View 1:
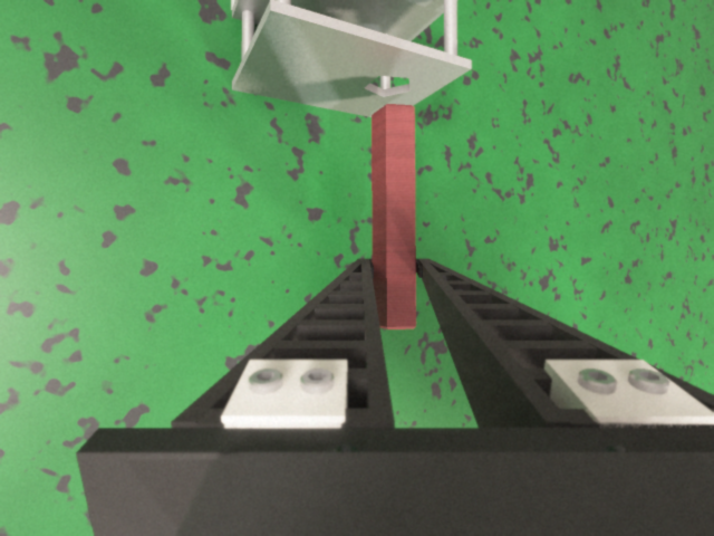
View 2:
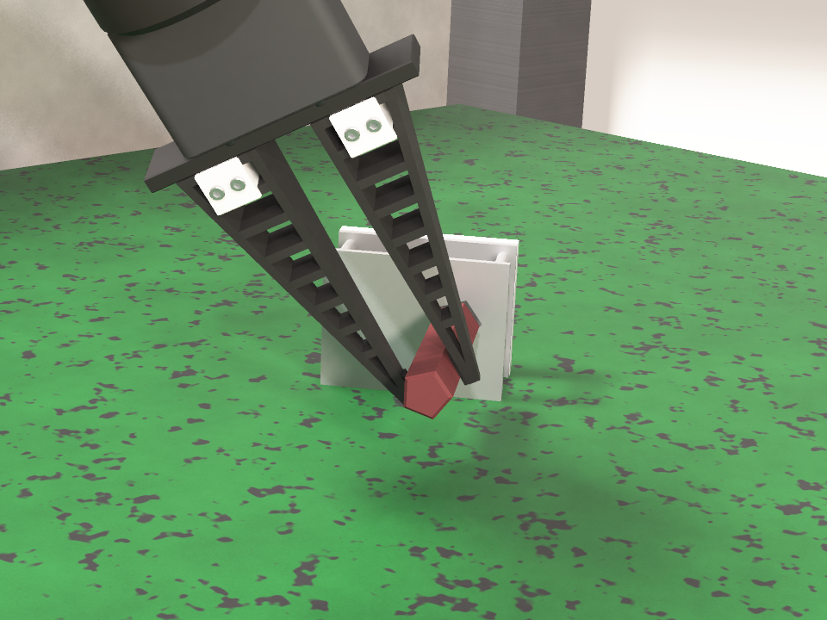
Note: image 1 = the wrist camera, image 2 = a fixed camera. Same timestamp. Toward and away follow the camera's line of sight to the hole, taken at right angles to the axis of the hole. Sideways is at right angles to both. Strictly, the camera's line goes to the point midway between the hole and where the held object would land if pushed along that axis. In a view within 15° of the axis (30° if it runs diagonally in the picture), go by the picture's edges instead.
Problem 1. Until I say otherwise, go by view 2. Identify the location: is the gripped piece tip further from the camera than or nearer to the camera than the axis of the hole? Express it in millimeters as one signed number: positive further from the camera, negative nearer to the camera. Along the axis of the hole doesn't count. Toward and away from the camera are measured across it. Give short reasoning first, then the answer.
View 2: tip at [456, 323], hole at [457, 322]
View 1: tip at [395, 111], hole at [389, 86]
Let g be the gap along the axis, d the offset away from view 2's camera, and s the offset to the right in view 2
s ≈ -0.4 mm
In view 2 it looks 0.3 mm out along the axis: 0.32 g + 0.95 d = 0.3
In view 1 it looks 9.4 mm out along the axis: 0.91 g + 0.26 d + 0.32 s = 9.4
Solving: g = 11.5 mm, d = -3.6 mm
So: -3.6
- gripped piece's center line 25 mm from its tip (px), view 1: [395, 171]
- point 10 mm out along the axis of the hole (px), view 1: [389, 110]
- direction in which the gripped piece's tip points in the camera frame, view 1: [0.00, -1.00, 0.02]
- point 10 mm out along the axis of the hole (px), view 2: [454, 329]
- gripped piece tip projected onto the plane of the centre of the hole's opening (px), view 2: [459, 314]
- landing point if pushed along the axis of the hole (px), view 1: [395, 83]
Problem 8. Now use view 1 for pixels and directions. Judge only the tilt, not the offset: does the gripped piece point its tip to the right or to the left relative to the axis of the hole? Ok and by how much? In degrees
0 deg
